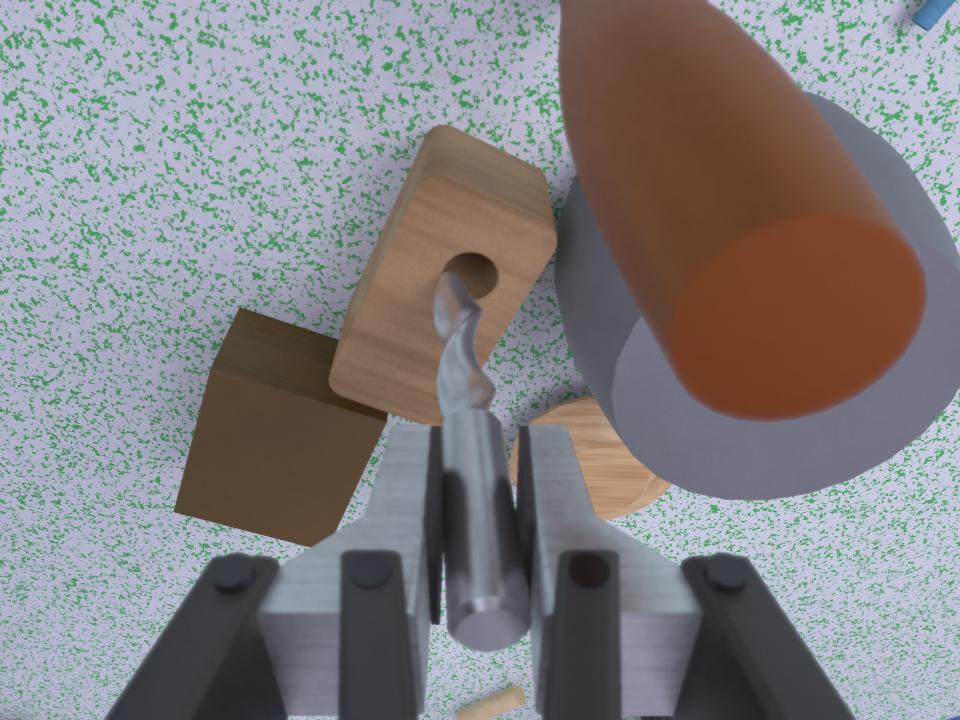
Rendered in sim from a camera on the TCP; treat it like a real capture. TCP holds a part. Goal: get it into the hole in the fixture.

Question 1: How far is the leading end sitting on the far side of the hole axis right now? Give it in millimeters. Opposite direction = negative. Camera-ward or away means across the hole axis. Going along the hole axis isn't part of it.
3.1

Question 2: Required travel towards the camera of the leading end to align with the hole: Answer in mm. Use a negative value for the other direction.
3.1

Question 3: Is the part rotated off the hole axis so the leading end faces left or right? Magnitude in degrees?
4 degrees left

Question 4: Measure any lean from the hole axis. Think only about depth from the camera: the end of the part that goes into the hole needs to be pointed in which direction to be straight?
Toward the camera

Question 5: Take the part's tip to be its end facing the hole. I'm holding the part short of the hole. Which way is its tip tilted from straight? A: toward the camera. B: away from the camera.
B

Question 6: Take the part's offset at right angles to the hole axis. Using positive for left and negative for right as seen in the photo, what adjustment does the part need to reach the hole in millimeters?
-2.9 mm

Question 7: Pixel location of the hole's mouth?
(470, 277)

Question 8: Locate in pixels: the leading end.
(456, 290)

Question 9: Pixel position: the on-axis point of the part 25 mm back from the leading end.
(463, 356)

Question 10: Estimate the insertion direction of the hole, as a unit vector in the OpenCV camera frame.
[0.00, -0.60, 0.80]

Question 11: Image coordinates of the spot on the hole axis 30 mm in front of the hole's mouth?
(468, 363)

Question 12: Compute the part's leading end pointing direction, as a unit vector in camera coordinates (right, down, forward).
[-0.08, -0.57, 0.82]

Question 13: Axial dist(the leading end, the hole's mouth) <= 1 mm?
yes

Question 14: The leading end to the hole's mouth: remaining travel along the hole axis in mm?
0.4 mm

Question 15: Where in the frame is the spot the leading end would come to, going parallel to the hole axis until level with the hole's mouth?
(456, 289)
